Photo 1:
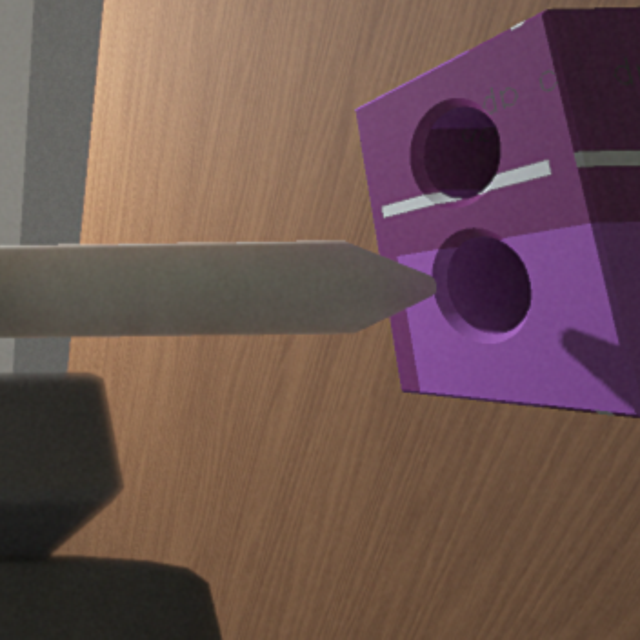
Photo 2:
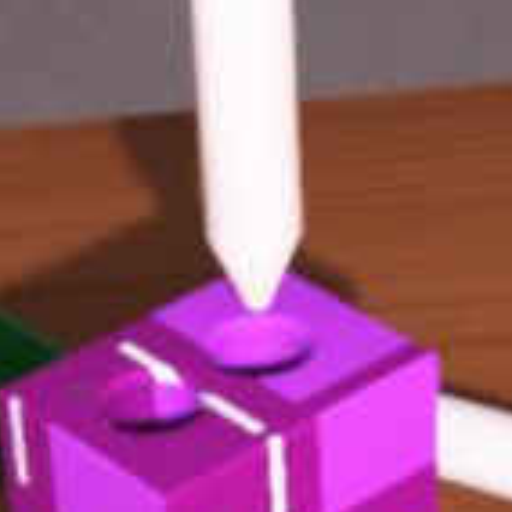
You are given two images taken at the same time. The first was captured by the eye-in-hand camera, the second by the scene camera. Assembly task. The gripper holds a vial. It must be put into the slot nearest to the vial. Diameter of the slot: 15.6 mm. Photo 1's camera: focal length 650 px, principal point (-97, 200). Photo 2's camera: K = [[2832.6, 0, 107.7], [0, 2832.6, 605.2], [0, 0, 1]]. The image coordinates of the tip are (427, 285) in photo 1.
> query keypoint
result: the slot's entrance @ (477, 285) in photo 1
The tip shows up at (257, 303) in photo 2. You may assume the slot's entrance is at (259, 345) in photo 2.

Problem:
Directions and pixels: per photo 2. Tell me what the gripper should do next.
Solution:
It's lined up and straight, so guide it straight in.
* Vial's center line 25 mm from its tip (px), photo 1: (270, 287)
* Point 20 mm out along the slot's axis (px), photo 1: (351, 286)
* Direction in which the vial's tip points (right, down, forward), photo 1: [1.00, -0.02, -0.02]
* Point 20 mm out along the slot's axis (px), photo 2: (253, 237)
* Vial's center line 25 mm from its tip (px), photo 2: (249, 164)
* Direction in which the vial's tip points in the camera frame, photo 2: [0.08, 0.78, 0.62]
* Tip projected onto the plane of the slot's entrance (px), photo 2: (259, 345)
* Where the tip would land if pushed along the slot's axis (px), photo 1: (477, 284)
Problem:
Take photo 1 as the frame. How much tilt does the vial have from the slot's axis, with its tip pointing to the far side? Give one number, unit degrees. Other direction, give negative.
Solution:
0
